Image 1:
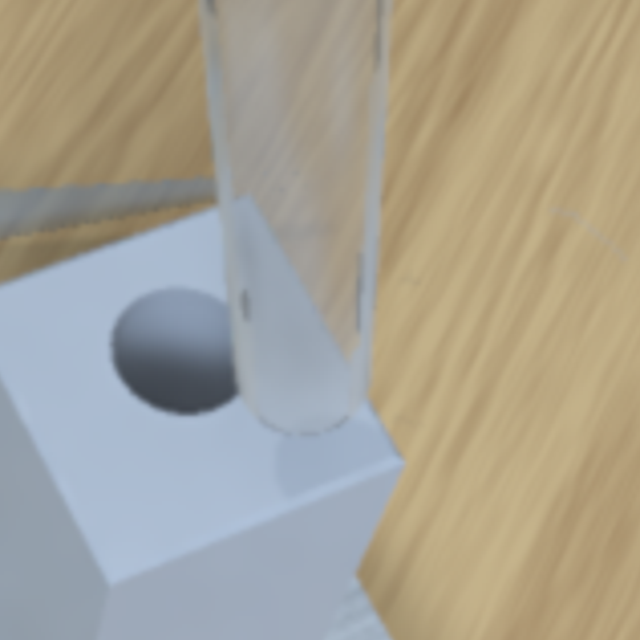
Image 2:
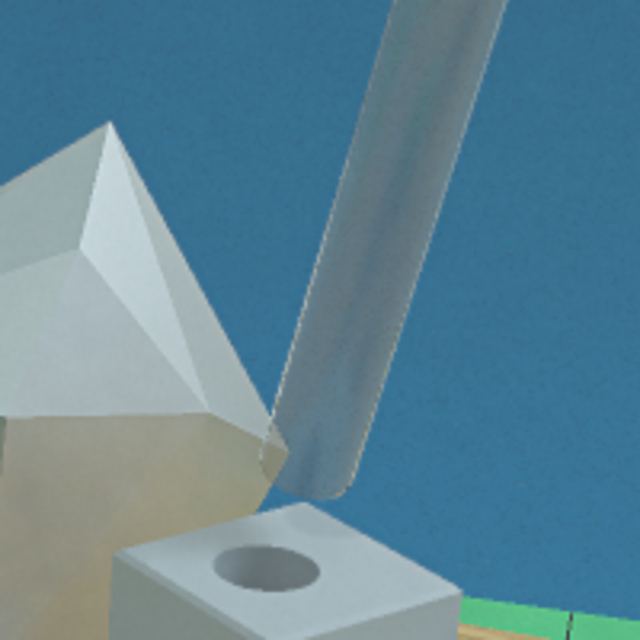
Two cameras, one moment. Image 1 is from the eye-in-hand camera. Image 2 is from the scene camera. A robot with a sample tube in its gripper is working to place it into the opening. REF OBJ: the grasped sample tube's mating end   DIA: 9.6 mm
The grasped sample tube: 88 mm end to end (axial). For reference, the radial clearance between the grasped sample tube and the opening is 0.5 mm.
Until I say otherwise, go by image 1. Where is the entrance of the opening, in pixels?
(182, 350)
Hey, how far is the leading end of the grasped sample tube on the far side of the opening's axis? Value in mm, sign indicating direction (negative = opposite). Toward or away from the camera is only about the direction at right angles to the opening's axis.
-2.8
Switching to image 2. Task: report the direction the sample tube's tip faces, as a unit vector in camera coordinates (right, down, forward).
[-0.22, 0.77, 0.59]
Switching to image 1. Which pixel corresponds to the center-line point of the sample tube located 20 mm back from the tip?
(300, 257)
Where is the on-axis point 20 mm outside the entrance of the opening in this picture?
(220, 198)
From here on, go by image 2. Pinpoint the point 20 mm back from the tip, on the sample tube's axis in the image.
(357, 300)
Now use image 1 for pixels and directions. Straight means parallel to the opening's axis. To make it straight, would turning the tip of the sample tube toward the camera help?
Yes
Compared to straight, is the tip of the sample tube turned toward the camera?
No
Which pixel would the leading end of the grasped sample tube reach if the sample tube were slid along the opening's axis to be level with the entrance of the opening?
(288, 418)
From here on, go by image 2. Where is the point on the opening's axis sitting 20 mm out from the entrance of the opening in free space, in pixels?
(282, 376)
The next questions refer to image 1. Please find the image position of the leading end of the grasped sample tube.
(303, 375)
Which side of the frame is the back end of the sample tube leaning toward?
Left
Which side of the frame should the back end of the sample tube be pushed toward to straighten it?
Right
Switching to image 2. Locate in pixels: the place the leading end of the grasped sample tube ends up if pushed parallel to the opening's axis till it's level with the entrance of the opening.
(298, 534)
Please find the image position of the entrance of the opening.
(266, 568)
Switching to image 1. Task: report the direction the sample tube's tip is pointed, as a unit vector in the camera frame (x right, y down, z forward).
[0.00, 0.26, 0.97]
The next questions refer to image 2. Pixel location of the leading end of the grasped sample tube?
(303, 475)
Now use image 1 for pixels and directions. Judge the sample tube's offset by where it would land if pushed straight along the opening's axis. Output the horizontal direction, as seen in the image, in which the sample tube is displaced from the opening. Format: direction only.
right
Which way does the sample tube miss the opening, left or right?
right
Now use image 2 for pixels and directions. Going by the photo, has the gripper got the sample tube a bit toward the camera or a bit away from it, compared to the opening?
A bit away from the camera, 8.7 mm.
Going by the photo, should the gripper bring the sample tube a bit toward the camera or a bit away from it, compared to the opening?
A bit toward the camera, 8.7 mm.
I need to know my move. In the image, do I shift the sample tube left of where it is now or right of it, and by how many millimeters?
Left of it, 2.9 mm
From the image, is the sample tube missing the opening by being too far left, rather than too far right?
No
